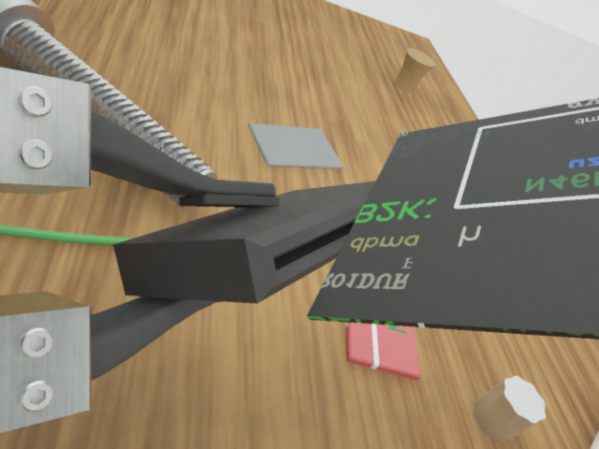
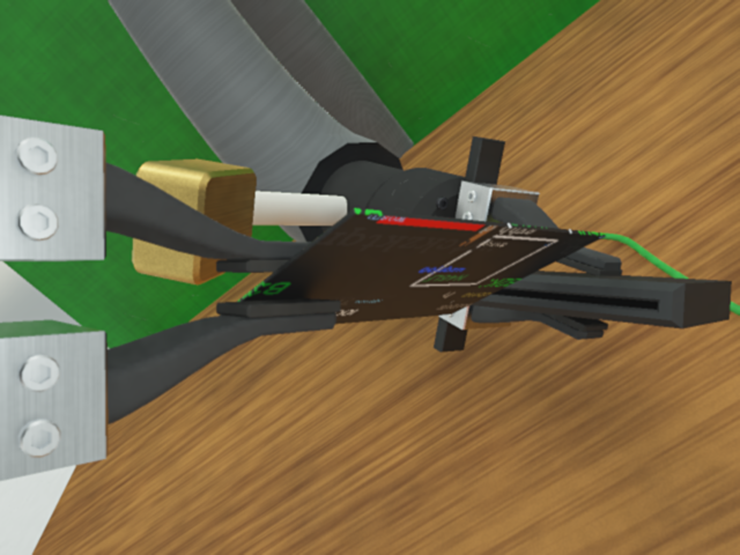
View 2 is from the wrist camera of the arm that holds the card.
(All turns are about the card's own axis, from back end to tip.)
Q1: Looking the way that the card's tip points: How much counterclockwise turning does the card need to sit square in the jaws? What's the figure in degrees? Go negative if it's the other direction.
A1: -25
